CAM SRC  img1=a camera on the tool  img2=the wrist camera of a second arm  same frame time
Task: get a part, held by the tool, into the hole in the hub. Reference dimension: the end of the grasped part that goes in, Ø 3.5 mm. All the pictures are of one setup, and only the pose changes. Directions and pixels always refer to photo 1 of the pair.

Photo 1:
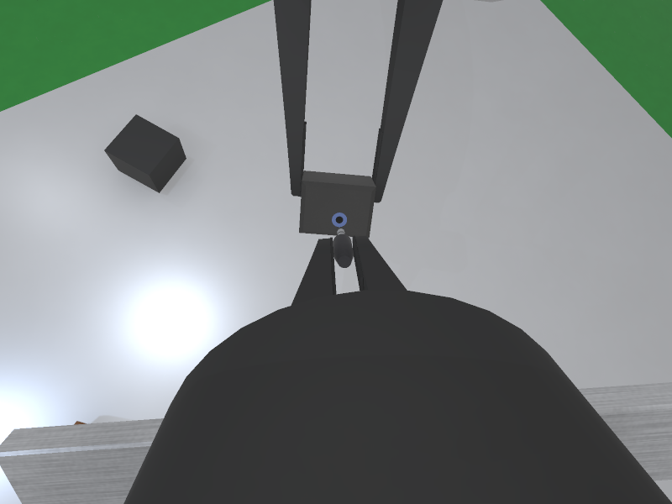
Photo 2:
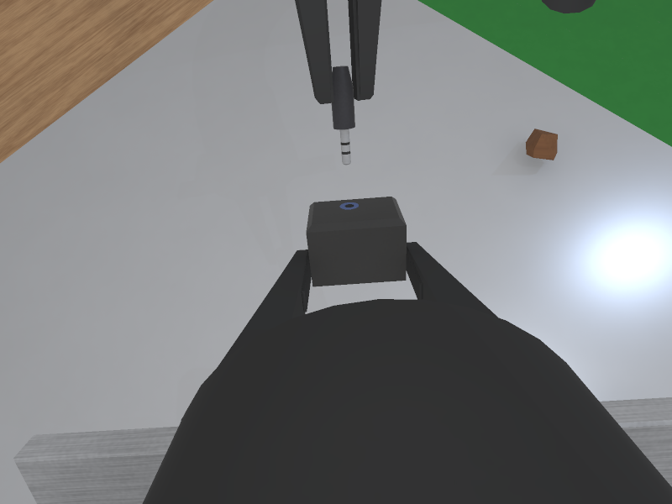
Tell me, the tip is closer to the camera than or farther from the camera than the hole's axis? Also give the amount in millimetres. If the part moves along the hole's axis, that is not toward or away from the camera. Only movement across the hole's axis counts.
0.0 mm
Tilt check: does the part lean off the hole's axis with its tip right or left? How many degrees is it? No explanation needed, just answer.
0°
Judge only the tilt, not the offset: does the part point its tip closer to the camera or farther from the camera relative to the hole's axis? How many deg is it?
0°
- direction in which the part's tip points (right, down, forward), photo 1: [-0.03, -0.40, 0.92]

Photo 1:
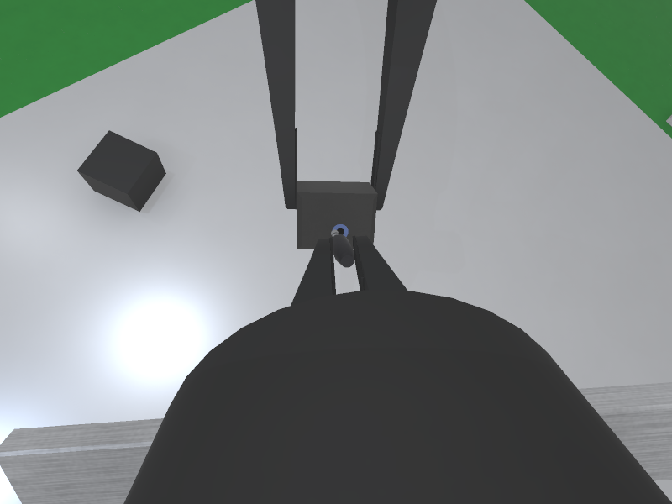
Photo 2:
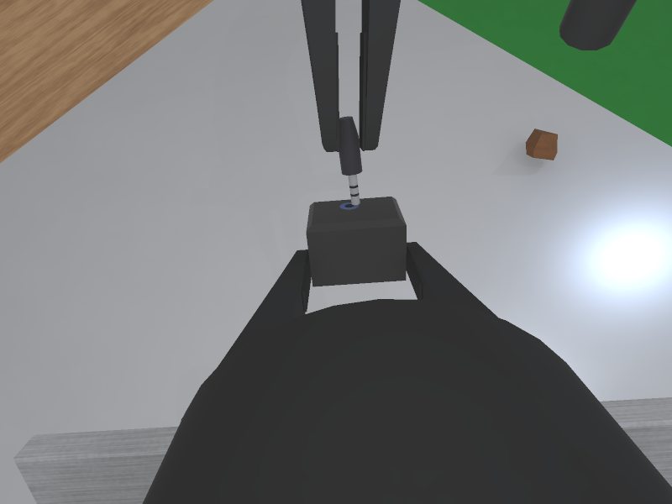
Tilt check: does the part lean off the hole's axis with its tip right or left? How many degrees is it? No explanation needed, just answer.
4° left
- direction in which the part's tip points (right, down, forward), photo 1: [-0.15, -0.38, 0.91]
